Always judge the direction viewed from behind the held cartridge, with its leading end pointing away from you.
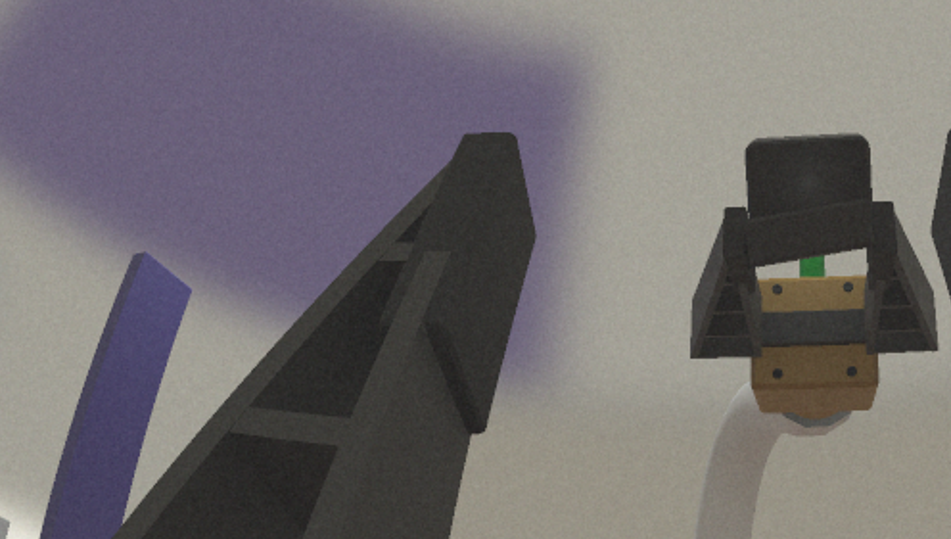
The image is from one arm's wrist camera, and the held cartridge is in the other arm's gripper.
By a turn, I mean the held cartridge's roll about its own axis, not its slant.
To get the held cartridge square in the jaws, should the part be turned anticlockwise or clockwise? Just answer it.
anticlockwise
